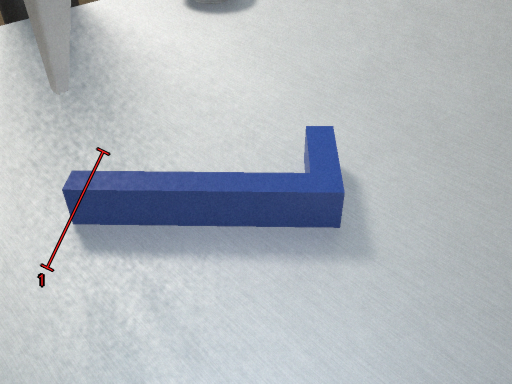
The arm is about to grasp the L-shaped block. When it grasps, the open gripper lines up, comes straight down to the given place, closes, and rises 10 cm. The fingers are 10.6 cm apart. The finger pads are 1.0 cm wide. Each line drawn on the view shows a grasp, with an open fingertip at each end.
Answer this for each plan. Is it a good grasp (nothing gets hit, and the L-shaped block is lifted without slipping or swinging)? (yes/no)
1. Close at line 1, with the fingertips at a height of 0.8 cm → yes
